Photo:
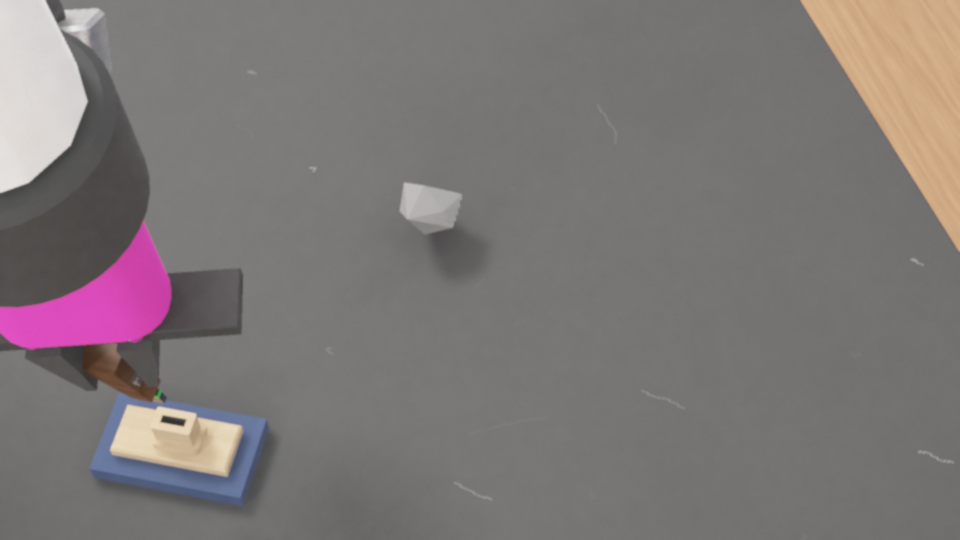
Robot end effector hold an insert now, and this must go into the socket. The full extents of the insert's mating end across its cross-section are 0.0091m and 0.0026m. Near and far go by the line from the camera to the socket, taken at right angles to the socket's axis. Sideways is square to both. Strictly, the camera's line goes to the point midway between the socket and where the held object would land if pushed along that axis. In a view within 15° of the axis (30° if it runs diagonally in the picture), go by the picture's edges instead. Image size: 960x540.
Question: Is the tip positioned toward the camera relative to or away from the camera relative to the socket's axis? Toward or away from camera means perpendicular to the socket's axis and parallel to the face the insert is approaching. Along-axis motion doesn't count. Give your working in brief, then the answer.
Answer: Tip at (155, 398), socket at (173, 420)
Gap along the axis ≈ 25.6 mm
Pushed straight in, it lands at (169, 431)
Its miss has a component of 8.1 px toward the camera
Scale that way ≈ 2.25 px/mm
Offset = 8.1 / 2.25 = 3.6 mm
Answer: Toward

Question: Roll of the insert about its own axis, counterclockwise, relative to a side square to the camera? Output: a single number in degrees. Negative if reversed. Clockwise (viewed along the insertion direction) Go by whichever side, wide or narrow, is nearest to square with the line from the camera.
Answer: 26

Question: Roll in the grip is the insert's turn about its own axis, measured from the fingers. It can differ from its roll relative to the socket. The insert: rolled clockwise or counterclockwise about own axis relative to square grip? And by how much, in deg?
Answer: Clockwise, 21°

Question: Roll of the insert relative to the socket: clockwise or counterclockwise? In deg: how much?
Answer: Clockwise, 6°

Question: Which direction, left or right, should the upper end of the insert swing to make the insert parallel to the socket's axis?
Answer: Right

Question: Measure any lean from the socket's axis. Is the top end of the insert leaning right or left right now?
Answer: Left

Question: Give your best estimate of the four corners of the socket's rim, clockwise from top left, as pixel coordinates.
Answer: (162, 415), (186, 419), (183, 426), (160, 422)

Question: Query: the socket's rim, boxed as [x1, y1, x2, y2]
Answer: [160, 415, 186, 426]

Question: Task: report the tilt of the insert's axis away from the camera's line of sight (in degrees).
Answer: 34°

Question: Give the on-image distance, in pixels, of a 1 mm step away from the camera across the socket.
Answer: 2.2

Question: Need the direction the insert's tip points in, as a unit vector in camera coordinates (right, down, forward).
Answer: [0.24, 0.45, 0.86]
